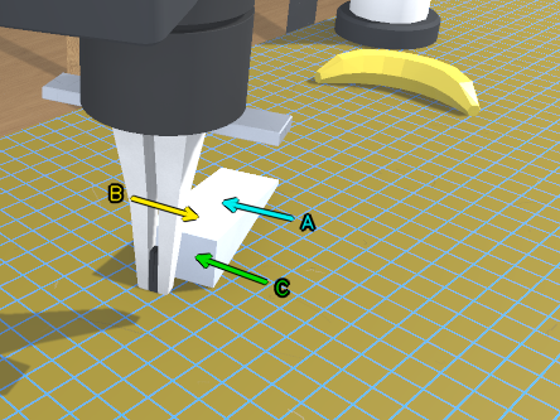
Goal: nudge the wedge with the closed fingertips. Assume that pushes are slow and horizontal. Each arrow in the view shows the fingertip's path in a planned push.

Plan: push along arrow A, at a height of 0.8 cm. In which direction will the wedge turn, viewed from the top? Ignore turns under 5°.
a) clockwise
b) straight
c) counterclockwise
c
